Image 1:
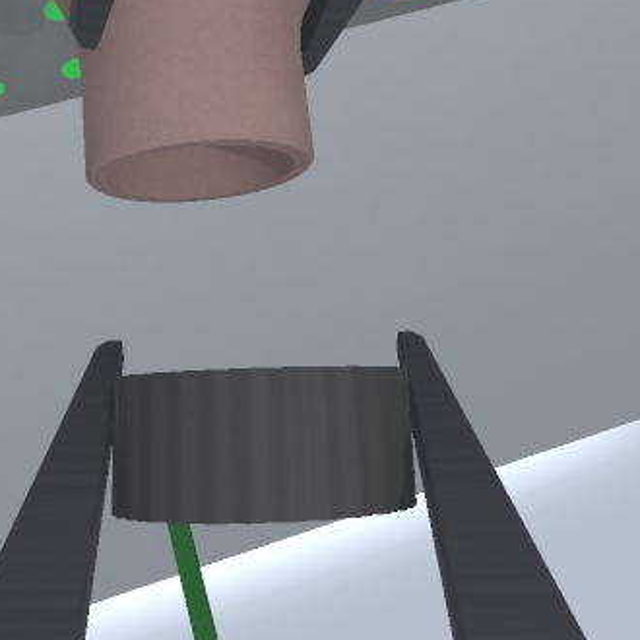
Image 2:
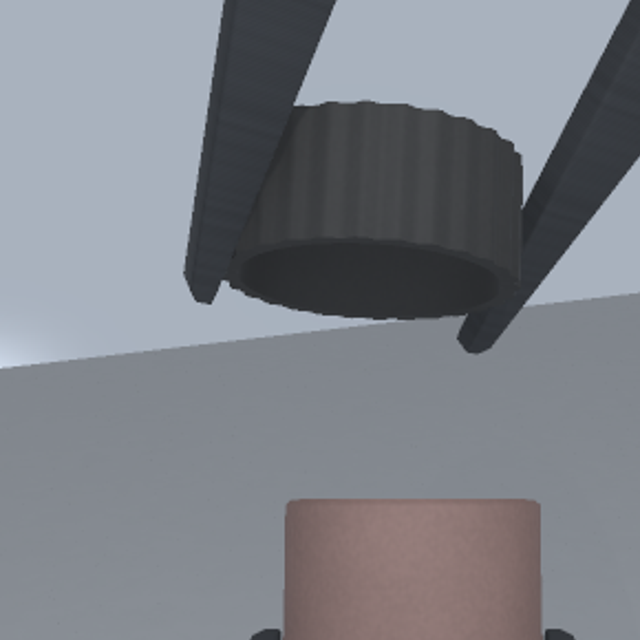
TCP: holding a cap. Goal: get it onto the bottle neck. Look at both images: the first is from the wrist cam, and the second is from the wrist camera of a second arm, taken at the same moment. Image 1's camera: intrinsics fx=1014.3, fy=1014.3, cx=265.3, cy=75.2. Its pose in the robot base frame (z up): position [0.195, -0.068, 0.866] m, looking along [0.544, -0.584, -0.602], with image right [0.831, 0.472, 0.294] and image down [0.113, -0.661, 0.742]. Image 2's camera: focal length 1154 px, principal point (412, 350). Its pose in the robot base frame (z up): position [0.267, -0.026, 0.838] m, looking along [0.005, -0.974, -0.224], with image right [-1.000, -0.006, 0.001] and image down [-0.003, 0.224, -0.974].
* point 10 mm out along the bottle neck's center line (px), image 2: (412, 421)
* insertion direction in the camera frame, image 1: [-0.11, -0.93, 0.35]
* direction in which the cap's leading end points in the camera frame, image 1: [-0.03, -0.95, 0.32]
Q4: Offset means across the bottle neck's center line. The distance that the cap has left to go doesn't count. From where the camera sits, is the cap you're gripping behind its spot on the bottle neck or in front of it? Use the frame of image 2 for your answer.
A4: In front
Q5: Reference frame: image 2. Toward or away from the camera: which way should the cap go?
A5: Away from the camera
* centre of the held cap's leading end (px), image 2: (370, 283)
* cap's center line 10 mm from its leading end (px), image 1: (263, 453)
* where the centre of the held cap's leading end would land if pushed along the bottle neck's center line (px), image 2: (368, 499)
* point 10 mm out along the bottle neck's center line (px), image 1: (207, 243)
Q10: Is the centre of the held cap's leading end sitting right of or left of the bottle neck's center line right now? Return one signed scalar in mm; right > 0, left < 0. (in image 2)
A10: -5.6
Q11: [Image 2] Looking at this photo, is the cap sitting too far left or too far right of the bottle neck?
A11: It's sitting too far left.
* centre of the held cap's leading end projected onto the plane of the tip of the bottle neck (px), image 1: (240, 173)
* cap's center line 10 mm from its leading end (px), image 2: (373, 210)
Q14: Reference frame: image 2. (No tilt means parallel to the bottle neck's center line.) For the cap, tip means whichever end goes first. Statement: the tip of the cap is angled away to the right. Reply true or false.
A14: false
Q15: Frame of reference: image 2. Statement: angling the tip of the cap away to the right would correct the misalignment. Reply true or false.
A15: true
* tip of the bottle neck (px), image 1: (201, 173)
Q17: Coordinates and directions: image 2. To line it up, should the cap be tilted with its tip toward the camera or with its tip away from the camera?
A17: Tilt it 4° with its tip away from the camera.
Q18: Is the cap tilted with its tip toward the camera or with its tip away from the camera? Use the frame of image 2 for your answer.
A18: It's tilted 4° with its tip toward the camera.
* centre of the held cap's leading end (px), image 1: (260, 373)
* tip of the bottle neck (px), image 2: (412, 499)
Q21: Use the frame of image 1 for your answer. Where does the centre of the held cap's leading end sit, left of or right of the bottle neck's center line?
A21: right
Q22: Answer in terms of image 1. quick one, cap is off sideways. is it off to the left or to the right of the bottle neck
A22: to the right
